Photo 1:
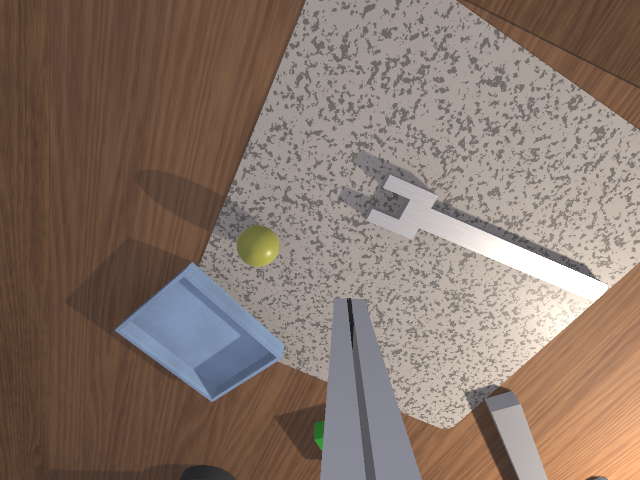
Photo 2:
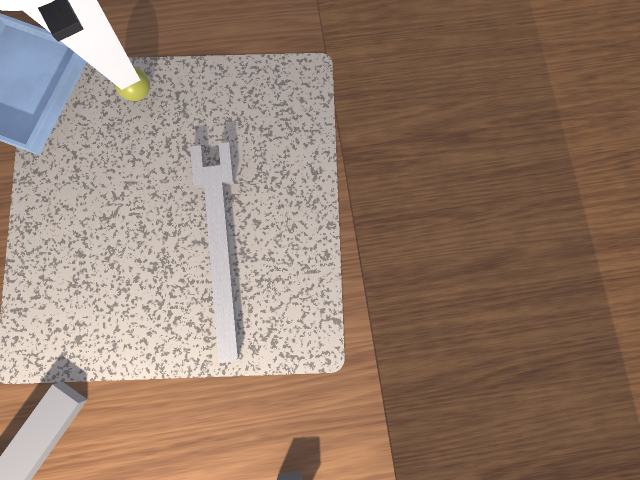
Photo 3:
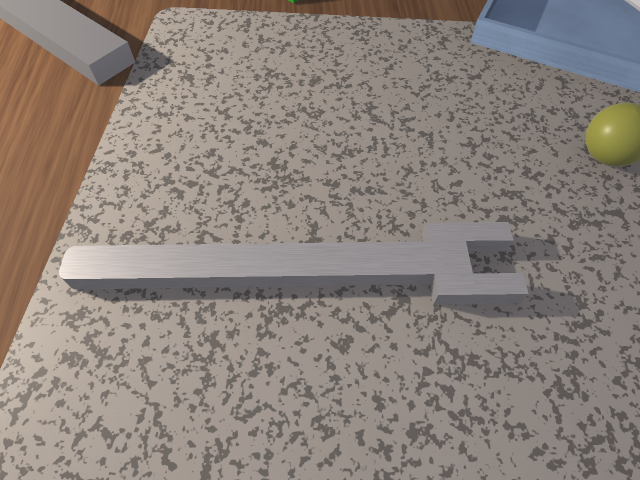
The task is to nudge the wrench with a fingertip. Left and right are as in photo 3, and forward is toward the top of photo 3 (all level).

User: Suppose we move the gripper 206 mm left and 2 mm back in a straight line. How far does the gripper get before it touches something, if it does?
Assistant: All the way
